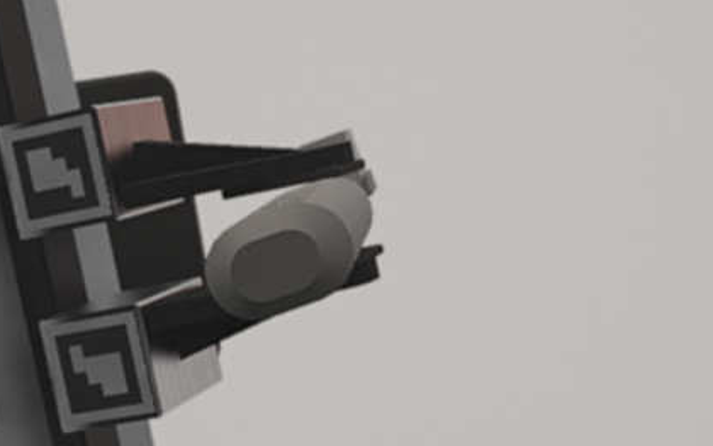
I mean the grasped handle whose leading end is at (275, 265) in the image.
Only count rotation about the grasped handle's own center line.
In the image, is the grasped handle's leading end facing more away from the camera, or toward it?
Toward
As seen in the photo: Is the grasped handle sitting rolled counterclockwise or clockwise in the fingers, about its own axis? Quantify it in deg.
8° counterclockwise
